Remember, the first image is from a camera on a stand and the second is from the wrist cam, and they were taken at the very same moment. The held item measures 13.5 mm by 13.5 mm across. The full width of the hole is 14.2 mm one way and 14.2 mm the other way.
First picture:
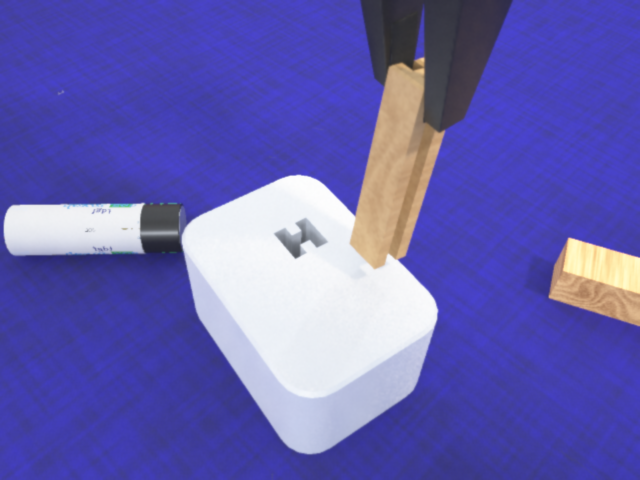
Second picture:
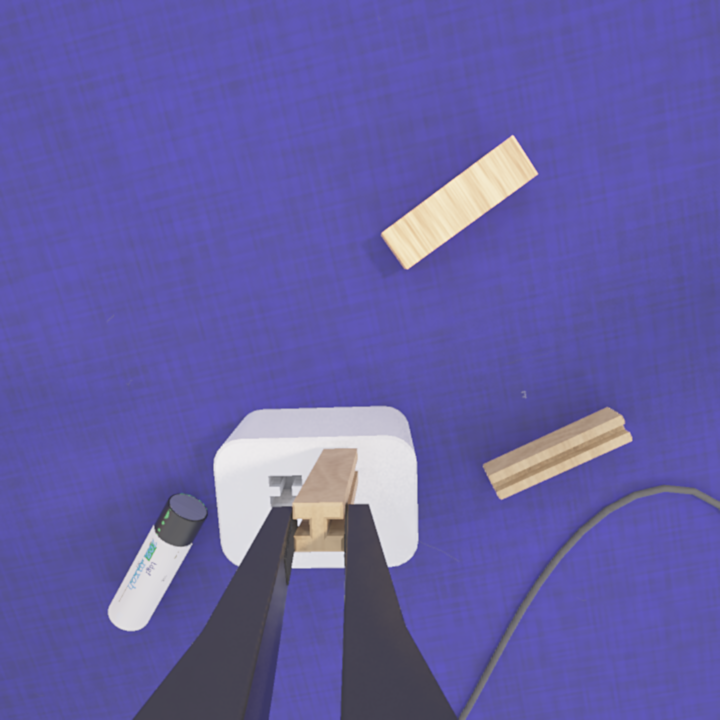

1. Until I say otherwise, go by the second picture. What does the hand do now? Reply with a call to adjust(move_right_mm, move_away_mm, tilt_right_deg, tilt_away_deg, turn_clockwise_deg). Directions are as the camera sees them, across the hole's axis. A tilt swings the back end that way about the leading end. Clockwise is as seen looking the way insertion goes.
adjust(-18.8, 20.7, 4, 7, 0)

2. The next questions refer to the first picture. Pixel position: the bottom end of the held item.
[376, 251]

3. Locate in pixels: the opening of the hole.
[300, 237]

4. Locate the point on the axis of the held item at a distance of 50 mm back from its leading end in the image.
[411, 124]

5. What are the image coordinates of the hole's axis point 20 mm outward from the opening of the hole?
[301, 198]

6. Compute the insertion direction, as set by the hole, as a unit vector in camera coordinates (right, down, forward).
[-0.03, 0.65, 0.76]

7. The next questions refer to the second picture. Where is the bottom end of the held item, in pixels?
[341, 464]

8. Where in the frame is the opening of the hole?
[286, 491]

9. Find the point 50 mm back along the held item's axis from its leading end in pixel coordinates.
[325, 507]

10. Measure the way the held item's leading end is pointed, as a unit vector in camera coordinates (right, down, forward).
[0.07, -0.05, 1.00]

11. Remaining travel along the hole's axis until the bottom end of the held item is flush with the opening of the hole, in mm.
7.2 mm

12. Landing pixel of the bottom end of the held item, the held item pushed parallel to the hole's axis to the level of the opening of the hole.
[342, 457]

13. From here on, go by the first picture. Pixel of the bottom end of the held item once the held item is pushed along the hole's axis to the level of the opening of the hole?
[374, 264]

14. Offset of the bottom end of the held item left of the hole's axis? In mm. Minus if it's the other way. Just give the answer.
-26.4

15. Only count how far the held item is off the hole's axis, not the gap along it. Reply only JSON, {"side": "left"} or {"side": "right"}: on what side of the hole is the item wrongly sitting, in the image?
{"side": "right"}

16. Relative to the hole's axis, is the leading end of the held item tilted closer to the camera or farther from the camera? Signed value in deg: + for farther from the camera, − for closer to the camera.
-6

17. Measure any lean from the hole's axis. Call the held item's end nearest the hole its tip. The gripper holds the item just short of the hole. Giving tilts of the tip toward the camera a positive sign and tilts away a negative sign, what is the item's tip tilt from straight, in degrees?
+6°
